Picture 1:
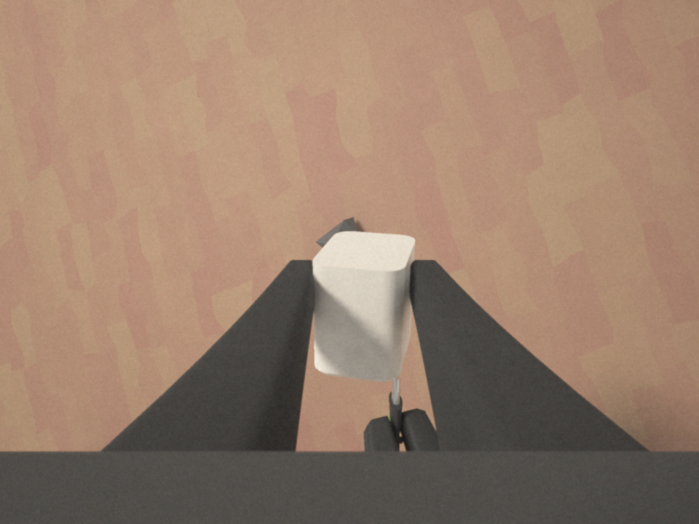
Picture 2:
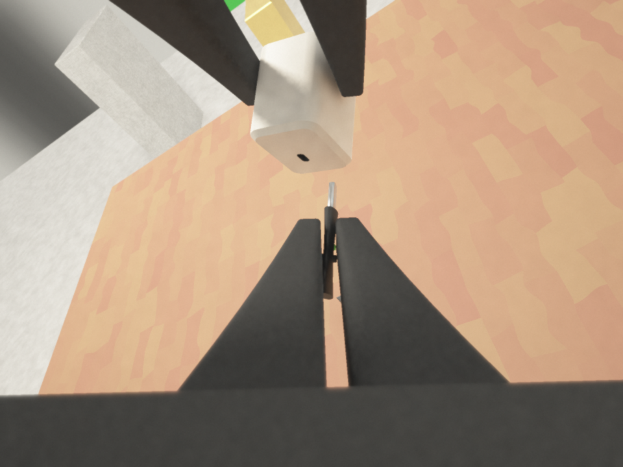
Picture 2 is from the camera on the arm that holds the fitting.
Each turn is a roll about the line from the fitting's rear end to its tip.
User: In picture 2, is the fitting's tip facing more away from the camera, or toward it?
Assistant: Away
